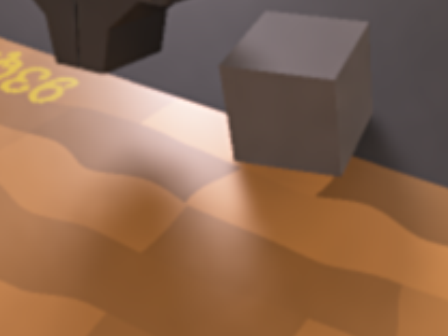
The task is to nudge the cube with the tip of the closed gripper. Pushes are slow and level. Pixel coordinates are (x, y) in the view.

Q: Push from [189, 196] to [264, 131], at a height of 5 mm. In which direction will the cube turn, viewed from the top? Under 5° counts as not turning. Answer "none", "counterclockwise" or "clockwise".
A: clockwise
